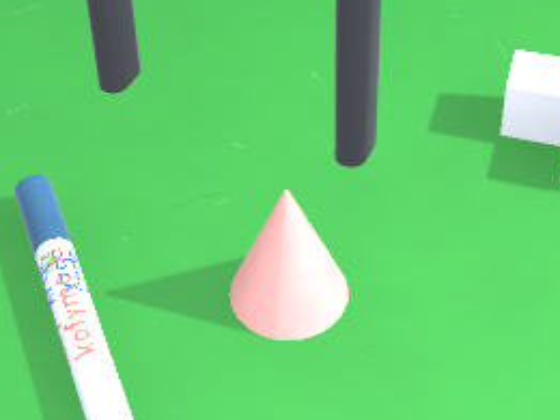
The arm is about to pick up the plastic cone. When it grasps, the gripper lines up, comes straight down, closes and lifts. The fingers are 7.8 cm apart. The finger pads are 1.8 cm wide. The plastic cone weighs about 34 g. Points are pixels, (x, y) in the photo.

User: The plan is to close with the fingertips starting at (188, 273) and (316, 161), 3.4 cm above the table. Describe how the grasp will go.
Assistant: A finger catches its edge, and pushes it aside.
